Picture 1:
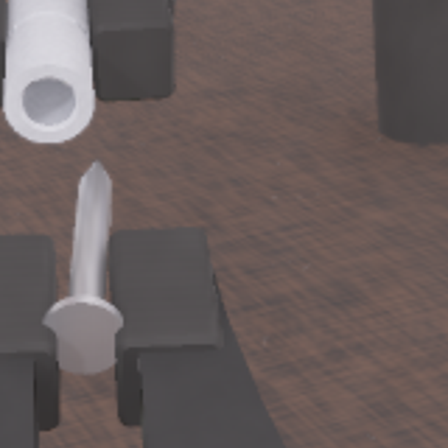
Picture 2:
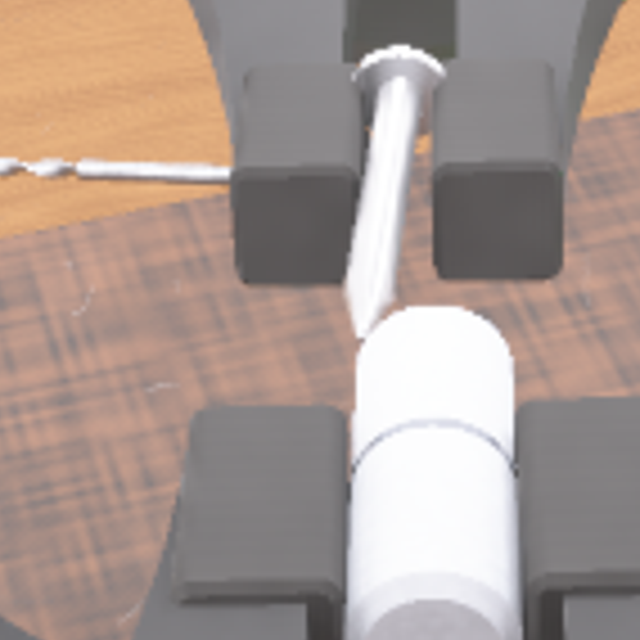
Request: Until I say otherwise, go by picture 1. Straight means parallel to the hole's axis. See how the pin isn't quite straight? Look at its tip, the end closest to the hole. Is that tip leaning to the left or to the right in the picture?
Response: Right
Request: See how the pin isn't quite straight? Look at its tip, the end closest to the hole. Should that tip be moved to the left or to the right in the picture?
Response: Left
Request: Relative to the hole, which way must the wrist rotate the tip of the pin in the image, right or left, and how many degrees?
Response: Left, 4 degrees
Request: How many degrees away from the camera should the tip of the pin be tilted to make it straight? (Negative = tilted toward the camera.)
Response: -3°
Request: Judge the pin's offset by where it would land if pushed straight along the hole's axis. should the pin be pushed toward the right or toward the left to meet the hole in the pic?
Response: toward the left
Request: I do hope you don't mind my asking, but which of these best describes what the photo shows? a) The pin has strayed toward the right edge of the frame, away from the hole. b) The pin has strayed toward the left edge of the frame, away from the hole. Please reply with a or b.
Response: a
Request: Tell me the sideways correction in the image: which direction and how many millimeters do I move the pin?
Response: Left, 4.3 mm
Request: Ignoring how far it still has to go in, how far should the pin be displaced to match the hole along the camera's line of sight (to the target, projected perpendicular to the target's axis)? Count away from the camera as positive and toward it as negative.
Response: -2.3 mm
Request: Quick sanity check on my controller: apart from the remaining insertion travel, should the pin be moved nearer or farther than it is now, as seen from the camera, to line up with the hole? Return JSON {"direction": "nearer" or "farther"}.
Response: {"direction": "nearer"}
